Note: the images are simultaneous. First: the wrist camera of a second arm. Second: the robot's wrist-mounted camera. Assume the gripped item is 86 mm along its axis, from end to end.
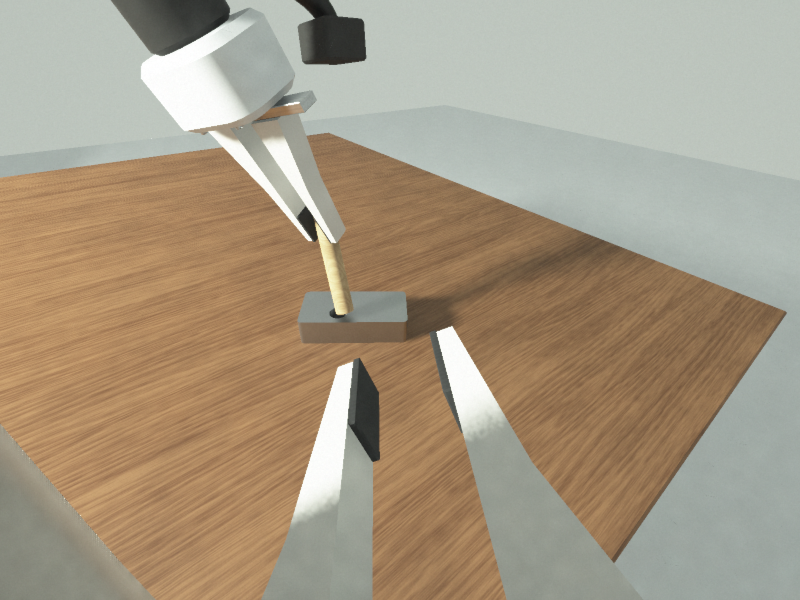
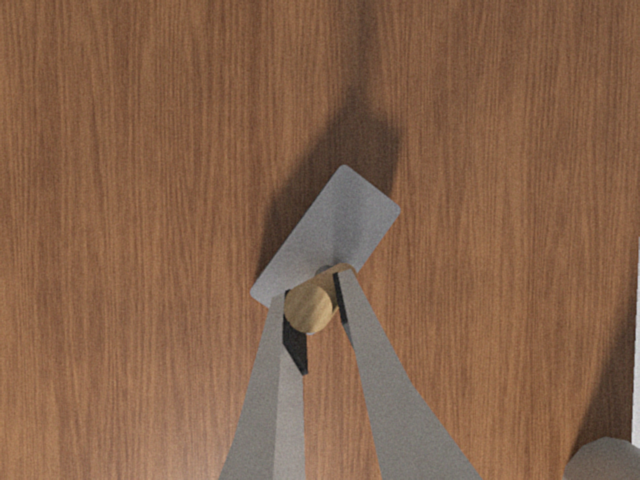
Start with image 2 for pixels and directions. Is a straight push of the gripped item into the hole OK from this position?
Not yet. Swing the gripped item's back end 19° right, pivoting on its tip. Shift the gripped item 8.8 mm left and 2.1 mm down in the image. Then guide it straight in.
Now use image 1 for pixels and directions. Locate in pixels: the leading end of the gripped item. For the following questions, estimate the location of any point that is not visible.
(344, 310)
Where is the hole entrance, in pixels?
(338, 312)
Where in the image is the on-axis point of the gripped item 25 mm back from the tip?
(338, 283)
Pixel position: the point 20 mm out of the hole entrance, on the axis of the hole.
(336, 294)
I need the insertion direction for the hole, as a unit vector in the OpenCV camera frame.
[-0.02, 0.81, 0.58]
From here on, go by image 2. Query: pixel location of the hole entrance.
(327, 278)
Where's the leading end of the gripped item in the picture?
(343, 276)
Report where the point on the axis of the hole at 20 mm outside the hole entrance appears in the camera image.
(332, 284)
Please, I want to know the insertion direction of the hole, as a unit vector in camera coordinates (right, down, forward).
[-0.13, -0.04, 0.99]
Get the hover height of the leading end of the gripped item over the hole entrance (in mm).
6.6
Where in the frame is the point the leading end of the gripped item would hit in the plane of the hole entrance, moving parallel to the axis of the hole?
(341, 274)
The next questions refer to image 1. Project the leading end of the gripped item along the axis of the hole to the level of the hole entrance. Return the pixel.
(345, 316)
